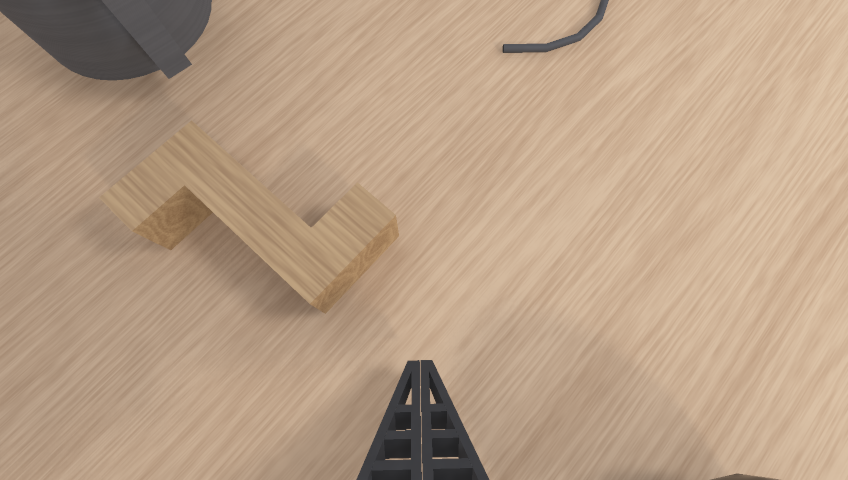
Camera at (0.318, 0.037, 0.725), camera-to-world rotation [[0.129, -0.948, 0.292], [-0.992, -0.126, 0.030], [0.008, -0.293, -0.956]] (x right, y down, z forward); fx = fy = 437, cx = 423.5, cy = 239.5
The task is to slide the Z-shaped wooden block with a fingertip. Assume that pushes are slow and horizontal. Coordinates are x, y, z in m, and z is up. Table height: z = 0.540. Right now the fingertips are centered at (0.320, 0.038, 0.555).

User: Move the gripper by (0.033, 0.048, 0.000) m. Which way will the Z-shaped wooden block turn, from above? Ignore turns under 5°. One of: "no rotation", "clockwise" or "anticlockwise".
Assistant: no rotation

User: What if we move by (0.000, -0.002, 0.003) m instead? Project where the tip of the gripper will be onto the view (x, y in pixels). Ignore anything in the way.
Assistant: (426, 368)

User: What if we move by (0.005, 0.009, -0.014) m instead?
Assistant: (400, 351)
